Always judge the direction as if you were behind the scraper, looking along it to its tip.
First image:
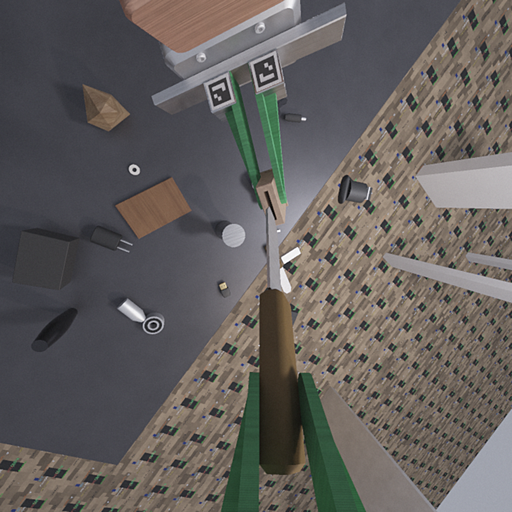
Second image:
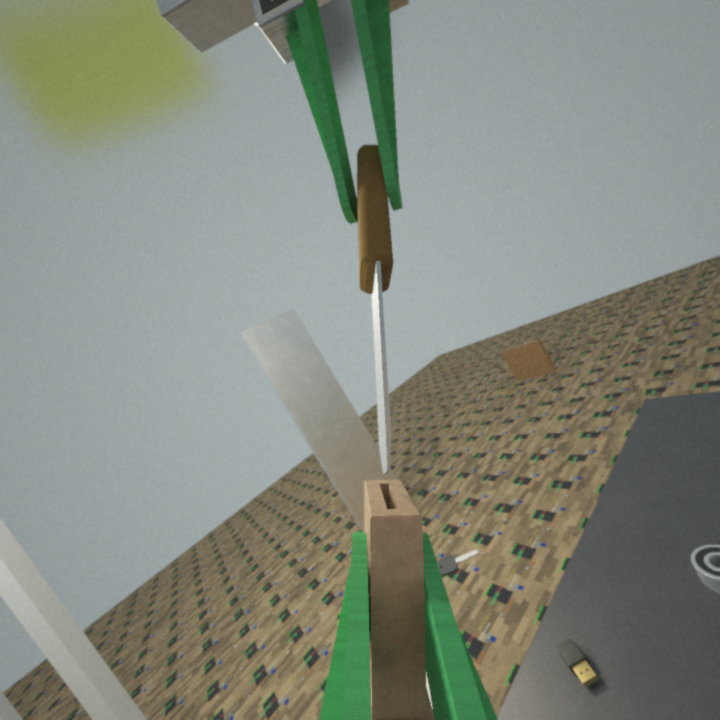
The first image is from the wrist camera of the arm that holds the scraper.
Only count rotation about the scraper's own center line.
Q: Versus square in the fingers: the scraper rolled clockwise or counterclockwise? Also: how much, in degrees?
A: 20.8° counterclockwise

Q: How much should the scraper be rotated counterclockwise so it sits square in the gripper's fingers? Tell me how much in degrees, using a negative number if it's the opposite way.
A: -20.8
